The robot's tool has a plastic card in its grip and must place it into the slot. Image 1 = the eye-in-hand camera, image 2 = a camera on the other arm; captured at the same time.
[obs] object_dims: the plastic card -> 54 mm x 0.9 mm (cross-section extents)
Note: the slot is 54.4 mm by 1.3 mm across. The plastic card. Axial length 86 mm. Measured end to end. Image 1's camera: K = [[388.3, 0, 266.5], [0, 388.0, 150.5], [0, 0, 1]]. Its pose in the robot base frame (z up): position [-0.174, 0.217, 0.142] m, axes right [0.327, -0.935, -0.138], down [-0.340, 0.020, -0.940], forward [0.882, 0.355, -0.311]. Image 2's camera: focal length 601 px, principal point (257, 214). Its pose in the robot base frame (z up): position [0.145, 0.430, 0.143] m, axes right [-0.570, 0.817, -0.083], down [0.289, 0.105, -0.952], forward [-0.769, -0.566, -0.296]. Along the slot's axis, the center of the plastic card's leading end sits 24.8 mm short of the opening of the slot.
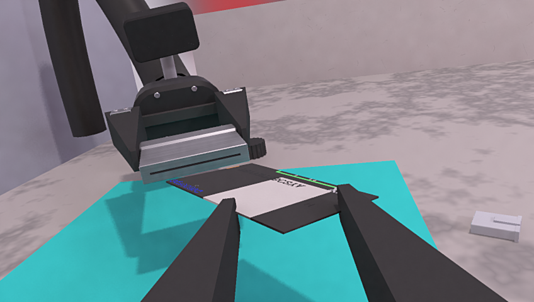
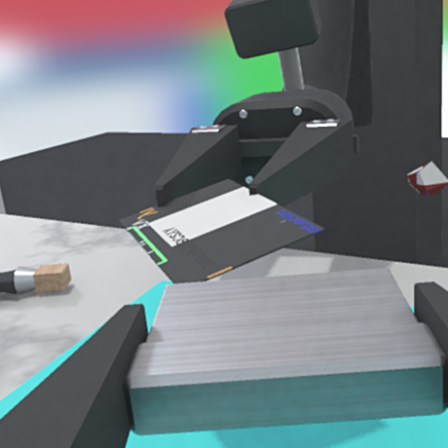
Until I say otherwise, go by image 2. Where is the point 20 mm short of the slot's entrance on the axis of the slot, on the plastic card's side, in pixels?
(276, 267)

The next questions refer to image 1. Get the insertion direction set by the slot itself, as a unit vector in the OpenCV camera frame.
[-0.27, -0.27, 0.92]

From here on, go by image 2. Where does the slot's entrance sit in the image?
(278, 293)

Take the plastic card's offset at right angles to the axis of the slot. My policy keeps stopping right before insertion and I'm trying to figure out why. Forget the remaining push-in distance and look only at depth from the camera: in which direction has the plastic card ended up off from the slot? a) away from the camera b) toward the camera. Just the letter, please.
b

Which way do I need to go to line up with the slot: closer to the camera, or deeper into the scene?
Deeper into the scene.

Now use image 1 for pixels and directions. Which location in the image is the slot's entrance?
(196, 163)

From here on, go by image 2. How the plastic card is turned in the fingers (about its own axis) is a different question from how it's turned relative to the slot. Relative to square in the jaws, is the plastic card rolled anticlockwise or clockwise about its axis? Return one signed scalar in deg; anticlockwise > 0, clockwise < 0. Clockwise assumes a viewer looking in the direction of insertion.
-8

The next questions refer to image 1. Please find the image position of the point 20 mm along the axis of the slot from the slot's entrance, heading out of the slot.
(200, 174)

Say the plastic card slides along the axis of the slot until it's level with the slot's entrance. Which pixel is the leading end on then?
(206, 158)

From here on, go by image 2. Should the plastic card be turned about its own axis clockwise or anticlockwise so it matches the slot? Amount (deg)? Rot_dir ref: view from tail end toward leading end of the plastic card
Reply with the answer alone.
anticlockwise, 9°

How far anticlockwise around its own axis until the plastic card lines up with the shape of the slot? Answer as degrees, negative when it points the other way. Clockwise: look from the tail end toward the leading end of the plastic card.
9

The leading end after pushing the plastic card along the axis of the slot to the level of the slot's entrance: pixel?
(255, 289)

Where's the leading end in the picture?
(255, 258)

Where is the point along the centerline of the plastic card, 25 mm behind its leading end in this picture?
(226, 237)

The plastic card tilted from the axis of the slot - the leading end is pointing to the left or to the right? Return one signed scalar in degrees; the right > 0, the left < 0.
25

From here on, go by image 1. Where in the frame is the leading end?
(212, 172)

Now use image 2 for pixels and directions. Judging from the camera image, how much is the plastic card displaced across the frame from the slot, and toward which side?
6.5 mm toward the left

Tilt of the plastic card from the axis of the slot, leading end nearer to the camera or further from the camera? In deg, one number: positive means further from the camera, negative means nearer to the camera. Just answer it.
0

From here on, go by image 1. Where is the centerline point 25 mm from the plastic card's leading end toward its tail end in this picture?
(239, 181)

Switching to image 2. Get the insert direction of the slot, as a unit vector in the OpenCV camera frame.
[0.00, 0.29, -0.96]

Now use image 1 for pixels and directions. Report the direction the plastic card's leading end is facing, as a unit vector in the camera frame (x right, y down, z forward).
[-0.65, -0.14, 0.75]

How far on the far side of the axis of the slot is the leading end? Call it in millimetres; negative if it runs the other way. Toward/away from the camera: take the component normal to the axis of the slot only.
-0.9
